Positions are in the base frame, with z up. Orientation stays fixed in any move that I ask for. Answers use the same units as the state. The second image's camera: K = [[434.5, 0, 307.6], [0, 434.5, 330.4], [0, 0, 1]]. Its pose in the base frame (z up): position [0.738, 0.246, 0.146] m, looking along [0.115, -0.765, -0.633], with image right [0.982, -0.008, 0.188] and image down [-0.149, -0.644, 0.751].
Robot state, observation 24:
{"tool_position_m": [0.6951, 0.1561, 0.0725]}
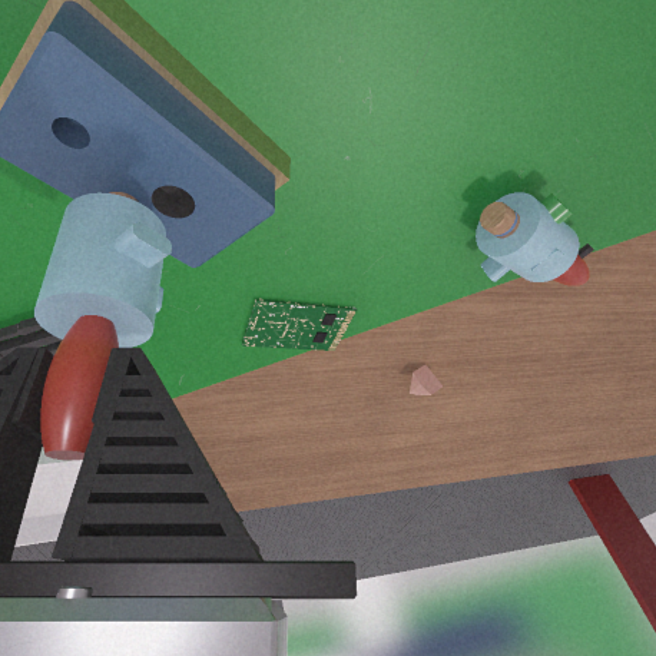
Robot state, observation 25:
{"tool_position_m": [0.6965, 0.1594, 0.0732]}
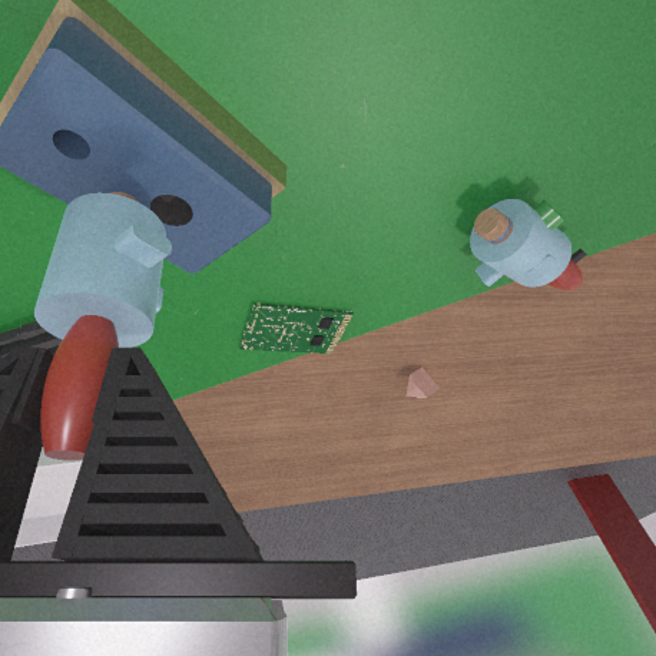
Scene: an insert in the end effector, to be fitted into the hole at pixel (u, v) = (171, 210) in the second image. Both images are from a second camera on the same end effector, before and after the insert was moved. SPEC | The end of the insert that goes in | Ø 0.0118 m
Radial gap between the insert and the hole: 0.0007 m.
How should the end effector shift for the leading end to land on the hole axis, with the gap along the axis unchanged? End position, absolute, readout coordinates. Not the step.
[0.7104, 0.1558, 0.0750]
